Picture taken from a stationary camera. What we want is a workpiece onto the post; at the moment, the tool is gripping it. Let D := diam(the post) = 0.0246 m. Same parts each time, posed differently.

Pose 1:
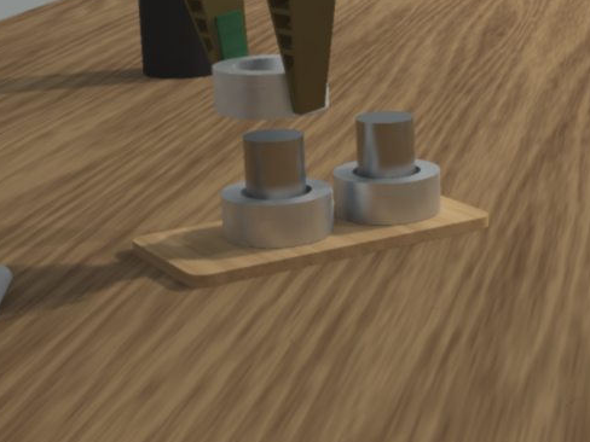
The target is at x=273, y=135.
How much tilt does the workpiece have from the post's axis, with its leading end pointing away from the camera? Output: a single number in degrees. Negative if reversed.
0
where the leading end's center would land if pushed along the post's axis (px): x=273, y=135
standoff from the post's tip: 0.0109 m

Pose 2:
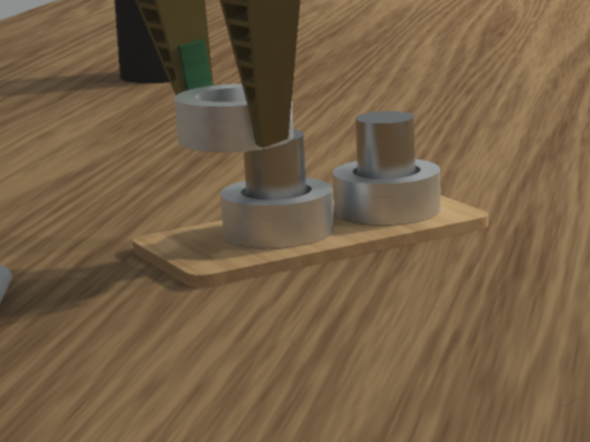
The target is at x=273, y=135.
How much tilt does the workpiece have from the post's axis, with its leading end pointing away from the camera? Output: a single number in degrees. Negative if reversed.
0
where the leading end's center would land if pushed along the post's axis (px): x=236, y=143
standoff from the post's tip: 0.0016 m

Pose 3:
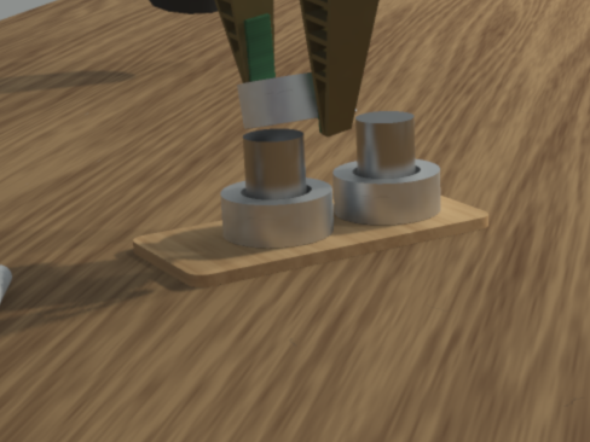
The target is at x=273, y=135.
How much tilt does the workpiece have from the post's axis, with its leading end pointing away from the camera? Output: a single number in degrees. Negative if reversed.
-11
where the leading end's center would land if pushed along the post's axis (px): x=301, y=135
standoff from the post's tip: 0.0060 m

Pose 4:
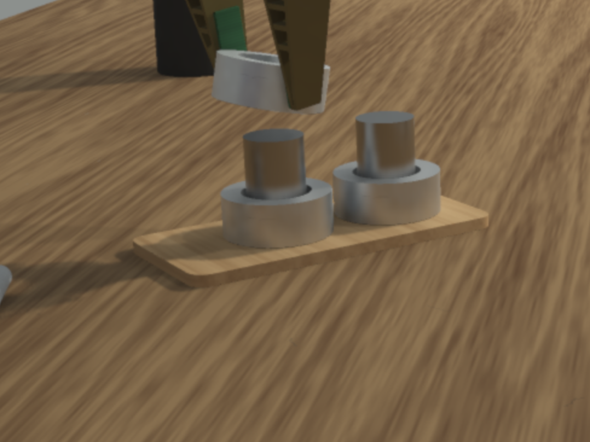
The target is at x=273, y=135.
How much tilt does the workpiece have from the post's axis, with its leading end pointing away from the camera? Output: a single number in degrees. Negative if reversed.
-4
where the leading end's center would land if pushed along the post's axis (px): x=269, y=134
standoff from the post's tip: 0.0124 m

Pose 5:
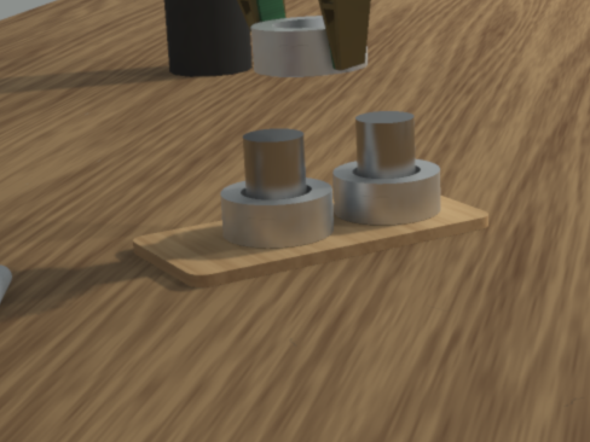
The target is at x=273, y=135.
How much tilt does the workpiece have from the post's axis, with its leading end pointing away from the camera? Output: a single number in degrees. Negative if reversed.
-1
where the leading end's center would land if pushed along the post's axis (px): x=313, y=130
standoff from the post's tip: 0.0256 m
